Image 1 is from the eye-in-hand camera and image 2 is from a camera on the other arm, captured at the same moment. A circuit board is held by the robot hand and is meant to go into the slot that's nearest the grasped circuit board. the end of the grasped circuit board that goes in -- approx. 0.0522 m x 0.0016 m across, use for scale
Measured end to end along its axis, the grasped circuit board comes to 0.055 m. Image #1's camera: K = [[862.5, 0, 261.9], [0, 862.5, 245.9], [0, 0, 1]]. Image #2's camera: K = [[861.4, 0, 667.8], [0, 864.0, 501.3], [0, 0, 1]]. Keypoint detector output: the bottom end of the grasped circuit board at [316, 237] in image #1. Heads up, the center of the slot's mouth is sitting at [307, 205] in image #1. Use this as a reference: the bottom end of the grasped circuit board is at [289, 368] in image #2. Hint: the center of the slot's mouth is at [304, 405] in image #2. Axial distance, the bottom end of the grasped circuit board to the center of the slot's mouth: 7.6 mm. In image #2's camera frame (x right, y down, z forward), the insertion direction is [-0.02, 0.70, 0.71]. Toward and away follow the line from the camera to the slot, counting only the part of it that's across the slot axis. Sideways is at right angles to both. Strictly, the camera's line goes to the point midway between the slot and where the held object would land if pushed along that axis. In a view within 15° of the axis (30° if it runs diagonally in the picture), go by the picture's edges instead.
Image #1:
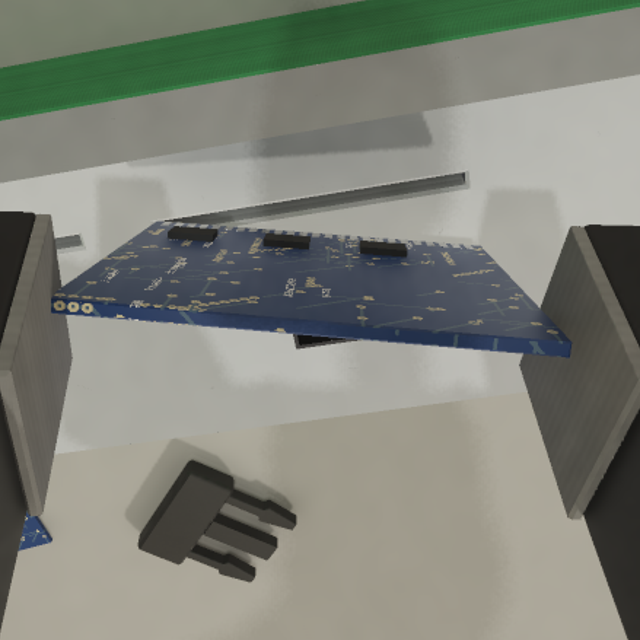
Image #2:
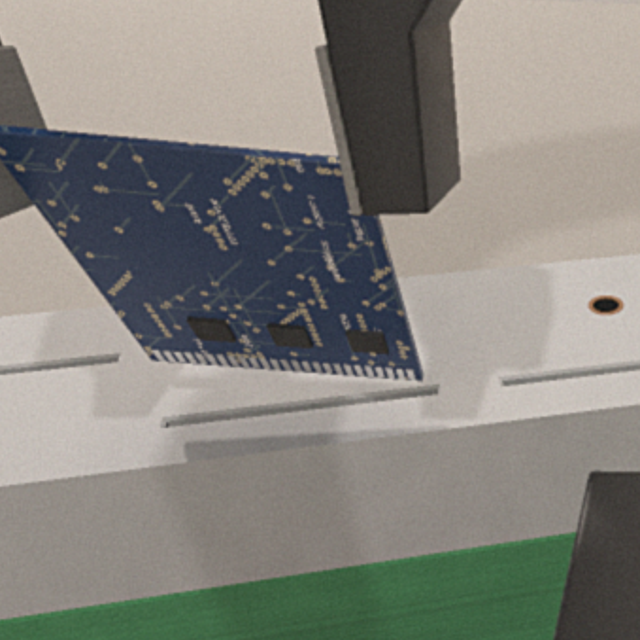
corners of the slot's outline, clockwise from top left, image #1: [154, 223], [465, 173], [466, 185], [157, 235]
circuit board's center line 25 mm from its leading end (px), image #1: [311, 268]
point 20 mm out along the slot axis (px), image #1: [310, 263]
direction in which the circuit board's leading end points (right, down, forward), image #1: [0.09, -0.17, 0.98]
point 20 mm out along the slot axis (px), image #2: [274, 321]
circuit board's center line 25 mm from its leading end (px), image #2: [246, 284]
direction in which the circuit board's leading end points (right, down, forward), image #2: [-0.09, 0.44, 0.89]
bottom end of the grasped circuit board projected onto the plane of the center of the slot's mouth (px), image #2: [300, 398]
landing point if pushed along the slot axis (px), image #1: [315, 216]
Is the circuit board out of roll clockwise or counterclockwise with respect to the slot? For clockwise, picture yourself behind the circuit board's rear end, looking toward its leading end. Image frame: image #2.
clockwise
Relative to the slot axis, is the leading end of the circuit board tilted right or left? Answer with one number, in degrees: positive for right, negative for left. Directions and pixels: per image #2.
+5
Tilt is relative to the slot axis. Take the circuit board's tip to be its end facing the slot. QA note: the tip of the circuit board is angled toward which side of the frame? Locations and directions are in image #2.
Right
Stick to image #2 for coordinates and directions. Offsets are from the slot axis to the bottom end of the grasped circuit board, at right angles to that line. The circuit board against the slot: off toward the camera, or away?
away
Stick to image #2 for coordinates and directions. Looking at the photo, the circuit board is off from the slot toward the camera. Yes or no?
No
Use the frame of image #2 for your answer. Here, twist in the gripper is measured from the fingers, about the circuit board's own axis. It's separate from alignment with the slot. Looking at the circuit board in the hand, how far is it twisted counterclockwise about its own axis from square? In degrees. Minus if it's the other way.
-2
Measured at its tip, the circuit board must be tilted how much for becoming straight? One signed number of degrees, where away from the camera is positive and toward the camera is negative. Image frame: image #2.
-18°
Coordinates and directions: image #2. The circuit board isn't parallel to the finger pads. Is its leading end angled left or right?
left
